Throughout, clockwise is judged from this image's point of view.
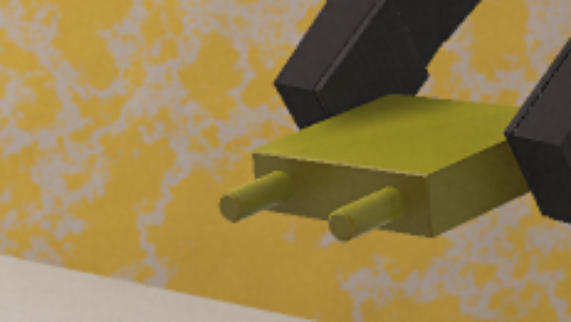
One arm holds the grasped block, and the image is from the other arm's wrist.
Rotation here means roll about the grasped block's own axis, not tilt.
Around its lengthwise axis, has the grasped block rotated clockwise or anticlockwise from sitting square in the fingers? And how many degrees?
6 degrees anticlockwise
